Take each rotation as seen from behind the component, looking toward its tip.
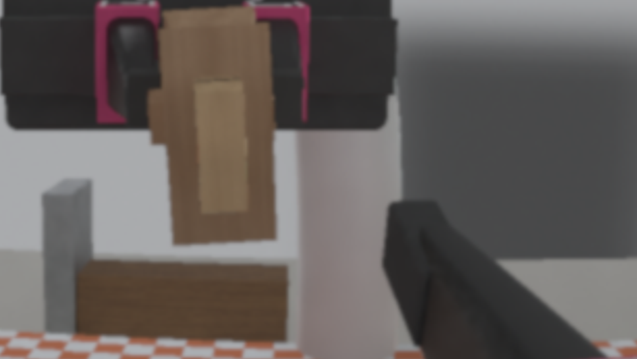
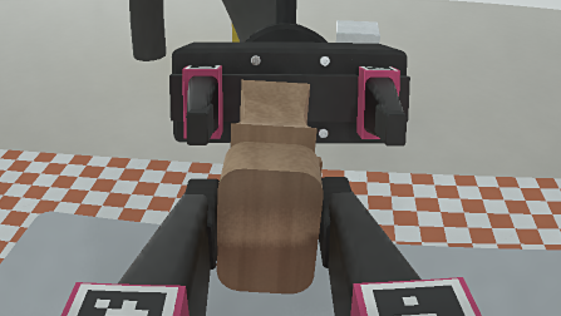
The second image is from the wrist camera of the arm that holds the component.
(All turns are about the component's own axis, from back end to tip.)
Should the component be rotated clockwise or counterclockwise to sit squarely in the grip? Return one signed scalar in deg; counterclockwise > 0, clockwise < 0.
4

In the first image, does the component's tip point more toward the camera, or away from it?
toward
